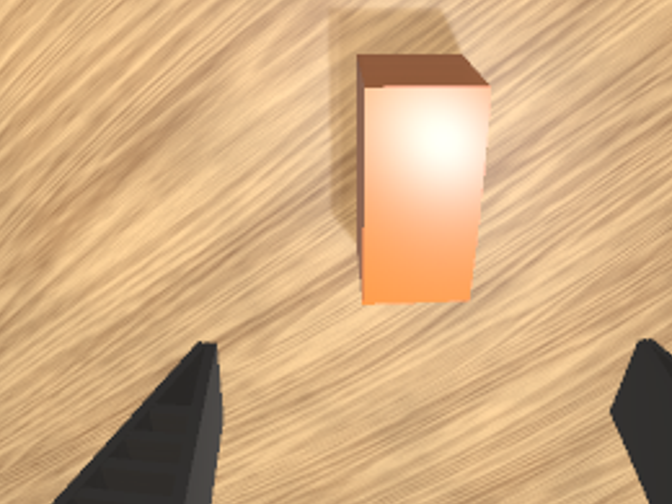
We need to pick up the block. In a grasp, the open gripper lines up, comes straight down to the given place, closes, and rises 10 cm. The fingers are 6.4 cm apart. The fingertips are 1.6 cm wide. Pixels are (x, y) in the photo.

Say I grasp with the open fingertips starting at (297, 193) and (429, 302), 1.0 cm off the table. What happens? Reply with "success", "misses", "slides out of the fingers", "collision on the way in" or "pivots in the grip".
slides out of the fingers
